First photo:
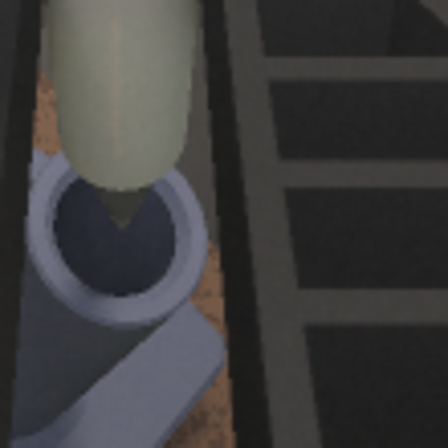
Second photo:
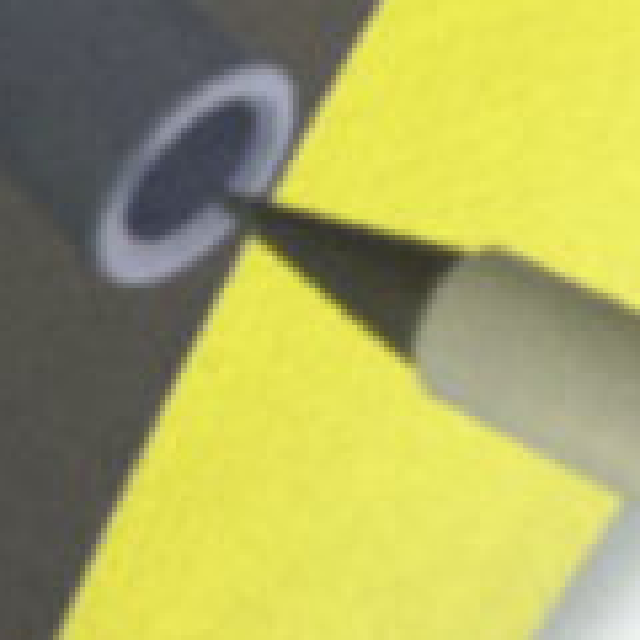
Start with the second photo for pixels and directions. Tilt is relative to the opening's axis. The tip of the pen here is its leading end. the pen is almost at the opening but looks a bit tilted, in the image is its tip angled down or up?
its tip is angled down.
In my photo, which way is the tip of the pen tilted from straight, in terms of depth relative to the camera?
Away from the camera
